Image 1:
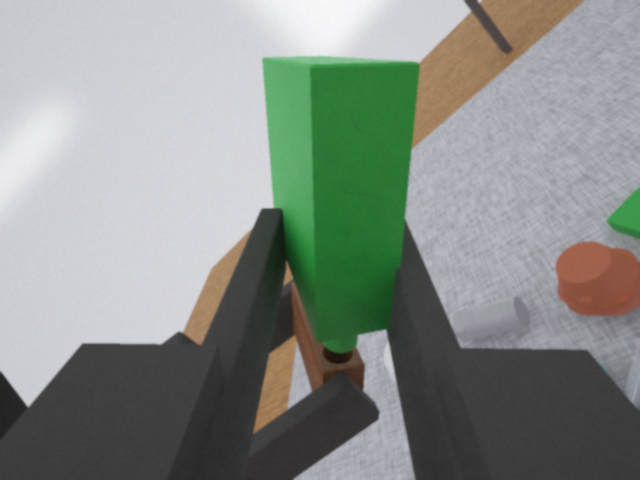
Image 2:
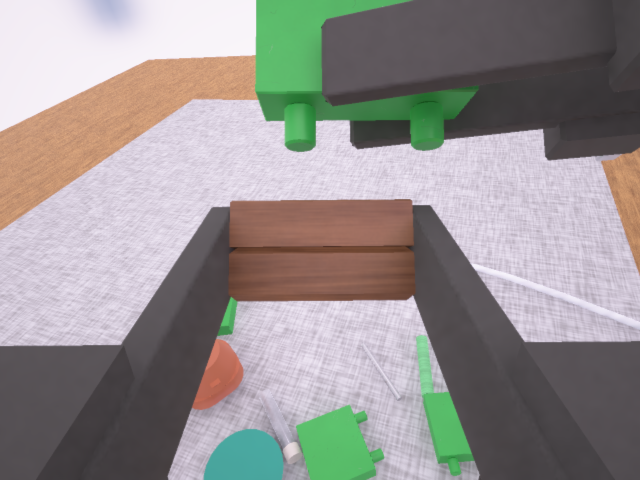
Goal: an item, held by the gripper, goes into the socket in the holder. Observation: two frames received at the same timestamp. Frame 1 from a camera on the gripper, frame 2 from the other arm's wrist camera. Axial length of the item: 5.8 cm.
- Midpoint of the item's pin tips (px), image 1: (322, 301)
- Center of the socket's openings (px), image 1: (322, 316)
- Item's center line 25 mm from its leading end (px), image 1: (321, 216)
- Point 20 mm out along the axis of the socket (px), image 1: (322, 261)
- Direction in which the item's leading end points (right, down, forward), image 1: [0.01, 0.89, 0.46]
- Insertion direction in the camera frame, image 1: [0.01, 0.89, 0.46]
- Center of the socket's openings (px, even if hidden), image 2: (321, 204)
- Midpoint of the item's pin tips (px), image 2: (363, 146)
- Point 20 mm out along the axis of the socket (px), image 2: (320, 128)
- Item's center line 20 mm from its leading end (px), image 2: (362, 71)
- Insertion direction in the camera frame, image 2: [0.01, 0.99, -0.11]
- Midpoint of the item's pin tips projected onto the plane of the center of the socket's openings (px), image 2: (365, 201)
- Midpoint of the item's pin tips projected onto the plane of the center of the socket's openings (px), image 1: (322, 341)
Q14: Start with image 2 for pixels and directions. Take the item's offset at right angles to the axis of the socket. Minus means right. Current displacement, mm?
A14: -11.0 mm
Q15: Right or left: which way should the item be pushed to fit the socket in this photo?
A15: It should be pushed to the left.
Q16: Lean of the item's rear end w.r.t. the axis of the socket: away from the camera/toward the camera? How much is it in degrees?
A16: 0°
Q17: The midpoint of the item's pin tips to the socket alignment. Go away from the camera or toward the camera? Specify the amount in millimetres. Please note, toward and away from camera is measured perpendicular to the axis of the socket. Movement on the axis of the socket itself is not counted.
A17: Away, 2.3 mm
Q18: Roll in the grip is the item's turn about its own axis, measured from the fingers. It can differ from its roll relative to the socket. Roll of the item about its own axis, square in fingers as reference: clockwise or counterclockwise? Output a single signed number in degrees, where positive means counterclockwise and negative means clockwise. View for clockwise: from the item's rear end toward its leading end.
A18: 16
